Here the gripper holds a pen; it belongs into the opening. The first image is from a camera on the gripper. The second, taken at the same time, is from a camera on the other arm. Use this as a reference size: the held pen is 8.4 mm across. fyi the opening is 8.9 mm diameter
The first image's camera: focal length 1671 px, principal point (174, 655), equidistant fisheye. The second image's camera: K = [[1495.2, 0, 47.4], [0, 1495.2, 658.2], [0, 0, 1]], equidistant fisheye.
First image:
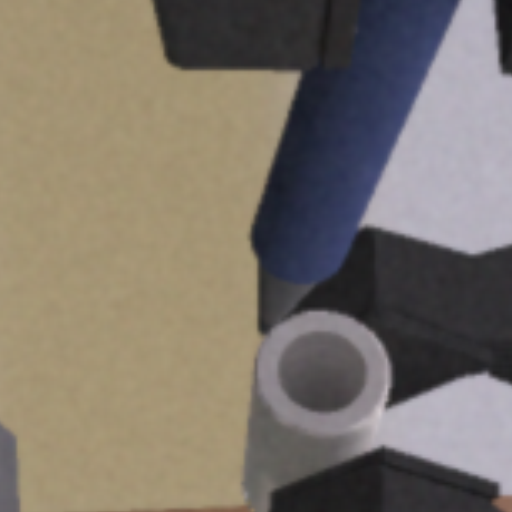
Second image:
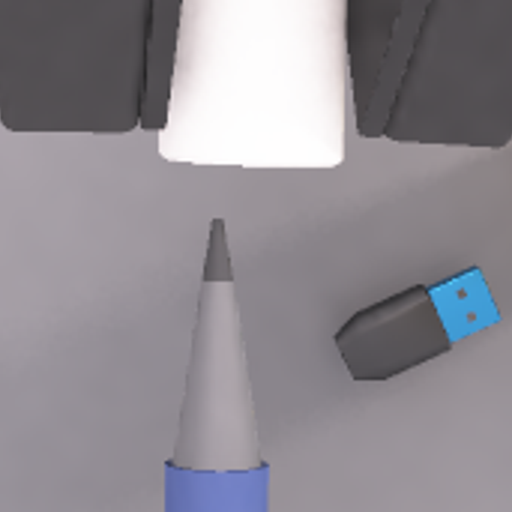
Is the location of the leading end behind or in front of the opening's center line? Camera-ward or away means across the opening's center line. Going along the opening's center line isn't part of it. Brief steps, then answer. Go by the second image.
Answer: The second image: leading end at (217, 219), opening at (250, 160)
The first image: leading end at (262, 333), opening at (322, 371)
Let g be the gap along the axis, d the offset away from the second image's camera, and s the offset to the right in the second image
s ≈ -2.4 mm
In the second image it looks 4.8 mm out along the axis: 1.0 g - 0.06 d = 4.8
In the first image it looks -6.3 mm across the axis (right is positive): -0.95 d + 0.32 s = -6.3
Solving: g = 5.1 mm, d = 5.8 mm
=> behind

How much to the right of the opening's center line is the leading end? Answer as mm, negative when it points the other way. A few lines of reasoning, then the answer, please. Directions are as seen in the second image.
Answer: Leading end at (217, 219), opening at (250, 160)
Gap along the axis ≈ 5.1 mm
Pushed straight in, it lands at (219, 154)
Its miss has a component of 31.7 px to the left
Scale that way ≈ 13.18 px/mm
Offset = 31.7 / 13.18 = 2.4 mm
=> -2.4

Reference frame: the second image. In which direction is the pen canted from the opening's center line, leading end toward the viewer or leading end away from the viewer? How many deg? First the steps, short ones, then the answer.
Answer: Leading end at (217, 219)
20 mm back along its center line: (216, 469)
If it were straight, that would be at (210, 463)
The difference has a component of 6.9 px toward the viewer
At about 3.24 px/mm, that's 6.9 / 3.24 = 2.1 mm
Its rear end leans asin(2.1 / 20) = 6° that way, so its leading end points away from the viewer
=> away, 6°
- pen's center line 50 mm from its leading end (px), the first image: (374, 43)
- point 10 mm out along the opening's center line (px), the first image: (331, 328)
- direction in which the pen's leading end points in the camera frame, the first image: [-0.11, 0.23, 0.97]
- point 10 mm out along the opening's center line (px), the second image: (247, 291)
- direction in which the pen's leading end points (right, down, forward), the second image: [-0.01, -0.96, -0.28]
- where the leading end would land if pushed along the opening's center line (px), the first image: (260, 354)

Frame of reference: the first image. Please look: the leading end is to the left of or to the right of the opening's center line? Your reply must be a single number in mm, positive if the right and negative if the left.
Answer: -6.3

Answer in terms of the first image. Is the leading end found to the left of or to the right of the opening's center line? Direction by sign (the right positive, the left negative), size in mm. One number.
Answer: -6.3

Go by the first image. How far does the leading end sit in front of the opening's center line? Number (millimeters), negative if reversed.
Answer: -0.7
